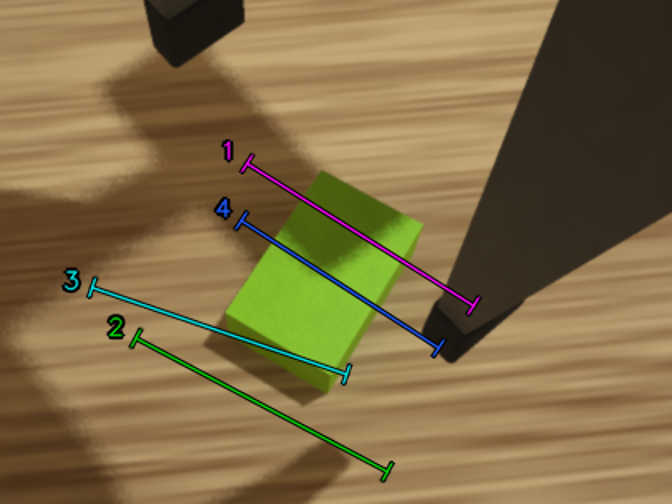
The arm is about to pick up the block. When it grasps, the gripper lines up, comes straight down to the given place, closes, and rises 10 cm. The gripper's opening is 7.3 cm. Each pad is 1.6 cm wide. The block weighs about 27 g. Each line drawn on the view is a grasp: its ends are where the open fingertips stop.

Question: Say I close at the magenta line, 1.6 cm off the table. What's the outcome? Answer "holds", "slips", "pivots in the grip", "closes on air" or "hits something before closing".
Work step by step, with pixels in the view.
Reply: Open fingertips: (247, 163) and (473, 305)
Way in: clear.
The fingers overlap it by 0.3 cm from their tips.
Width at the pads: 3.1 cm
Once gripped, the pads press on it head-on.
Weight: about 27 g
Center of mass: (324, 281), 1.5 cm horizontally from the middle of where it's gripped
The pads can hold that.
Answer: holds
